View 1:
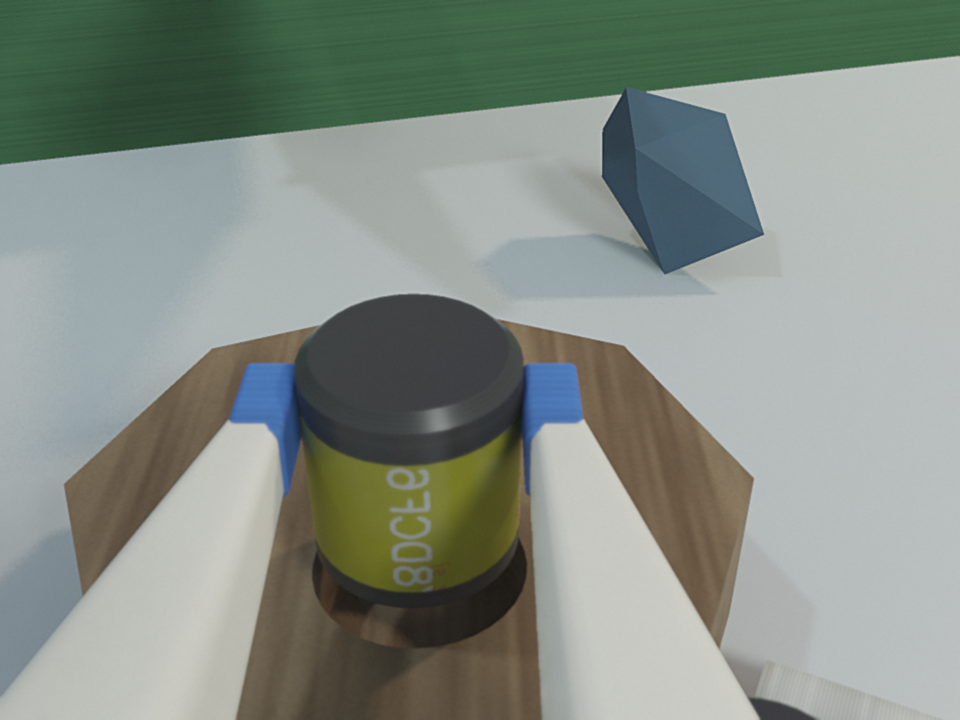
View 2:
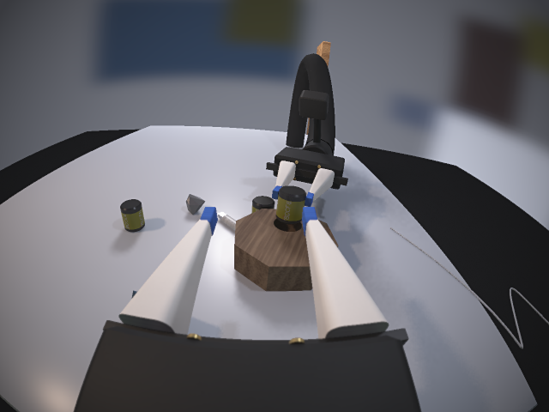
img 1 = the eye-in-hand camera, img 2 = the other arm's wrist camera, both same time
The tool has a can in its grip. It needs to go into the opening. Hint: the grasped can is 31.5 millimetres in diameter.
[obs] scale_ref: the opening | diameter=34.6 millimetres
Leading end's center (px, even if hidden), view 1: [417, 538]
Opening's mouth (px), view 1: [419, 564]
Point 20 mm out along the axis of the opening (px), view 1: [415, 468]
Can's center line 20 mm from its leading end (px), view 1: [413, 441]
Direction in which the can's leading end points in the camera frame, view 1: [0.00, 0.80, 0.59]
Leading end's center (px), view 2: [288, 218]
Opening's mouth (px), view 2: [287, 223]
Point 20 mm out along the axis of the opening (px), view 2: [289, 209]
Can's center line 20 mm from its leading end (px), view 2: [291, 203]
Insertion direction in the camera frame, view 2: [-0.10, 0.88, 0.46]
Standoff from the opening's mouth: 7 mm
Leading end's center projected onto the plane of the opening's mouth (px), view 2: [288, 223]
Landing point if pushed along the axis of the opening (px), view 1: [419, 569]
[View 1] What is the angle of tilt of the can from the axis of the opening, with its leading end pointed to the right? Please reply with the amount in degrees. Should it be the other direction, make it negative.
0
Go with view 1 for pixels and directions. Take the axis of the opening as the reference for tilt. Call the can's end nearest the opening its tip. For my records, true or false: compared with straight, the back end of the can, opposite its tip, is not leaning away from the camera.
True
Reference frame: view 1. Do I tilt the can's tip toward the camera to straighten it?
Yes.
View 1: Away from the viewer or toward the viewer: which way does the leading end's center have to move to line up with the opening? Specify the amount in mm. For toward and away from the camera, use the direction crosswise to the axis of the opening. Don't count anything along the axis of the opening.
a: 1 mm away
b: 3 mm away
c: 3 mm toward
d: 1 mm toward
a
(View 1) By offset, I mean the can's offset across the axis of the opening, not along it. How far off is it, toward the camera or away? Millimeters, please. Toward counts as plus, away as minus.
+1 mm
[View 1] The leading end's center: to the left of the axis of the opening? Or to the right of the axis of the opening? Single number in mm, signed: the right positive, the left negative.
0
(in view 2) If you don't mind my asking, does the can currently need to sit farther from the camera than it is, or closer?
closer
